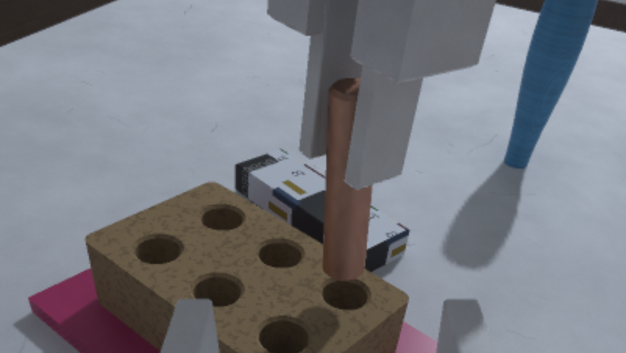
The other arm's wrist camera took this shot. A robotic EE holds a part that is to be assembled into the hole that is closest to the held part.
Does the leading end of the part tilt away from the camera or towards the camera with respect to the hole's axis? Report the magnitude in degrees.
0.5 deg away
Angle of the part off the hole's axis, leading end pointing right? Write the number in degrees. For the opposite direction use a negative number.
3.8
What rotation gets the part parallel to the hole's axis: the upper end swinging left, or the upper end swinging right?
Right
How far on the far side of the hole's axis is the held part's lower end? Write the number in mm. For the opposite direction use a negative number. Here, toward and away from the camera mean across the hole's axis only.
-2.1
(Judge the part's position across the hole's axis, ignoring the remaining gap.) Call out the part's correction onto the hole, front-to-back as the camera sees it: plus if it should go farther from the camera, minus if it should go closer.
+2.1 mm
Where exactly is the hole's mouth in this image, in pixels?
[345, 292]
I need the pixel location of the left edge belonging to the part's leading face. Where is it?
[326, 268]
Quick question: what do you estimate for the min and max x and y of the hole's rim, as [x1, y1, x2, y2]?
[322, 278, 368, 307]
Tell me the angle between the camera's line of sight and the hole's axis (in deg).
51.1
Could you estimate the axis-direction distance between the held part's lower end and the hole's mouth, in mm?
10.9
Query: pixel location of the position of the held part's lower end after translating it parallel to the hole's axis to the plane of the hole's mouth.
[339, 295]
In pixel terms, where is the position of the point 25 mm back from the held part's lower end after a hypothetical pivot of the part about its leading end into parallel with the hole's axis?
[353, 203]
